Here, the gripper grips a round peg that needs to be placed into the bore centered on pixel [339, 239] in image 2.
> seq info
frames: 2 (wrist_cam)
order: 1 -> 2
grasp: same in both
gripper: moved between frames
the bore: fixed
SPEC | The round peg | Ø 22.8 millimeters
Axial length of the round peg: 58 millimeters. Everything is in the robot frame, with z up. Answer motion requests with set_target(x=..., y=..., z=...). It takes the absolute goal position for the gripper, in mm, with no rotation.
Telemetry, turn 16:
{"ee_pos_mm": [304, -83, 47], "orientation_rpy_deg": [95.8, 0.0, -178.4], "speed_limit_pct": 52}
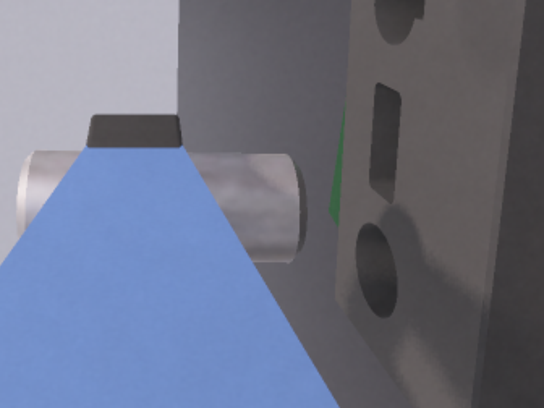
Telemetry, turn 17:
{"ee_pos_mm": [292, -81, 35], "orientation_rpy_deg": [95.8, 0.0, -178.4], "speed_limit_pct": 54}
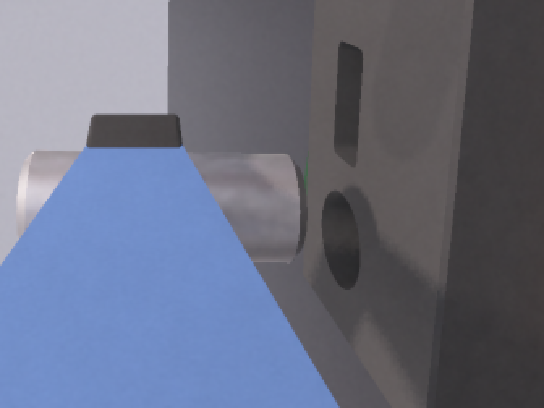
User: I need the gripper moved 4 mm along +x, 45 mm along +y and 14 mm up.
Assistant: set_target(x=296, y=-36, z=49)
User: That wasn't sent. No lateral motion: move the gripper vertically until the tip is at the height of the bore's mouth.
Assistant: set_target(x=292, y=-81, z=19)
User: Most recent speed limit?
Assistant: 54%
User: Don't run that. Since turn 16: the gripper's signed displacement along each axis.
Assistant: [-12, 2, -12]
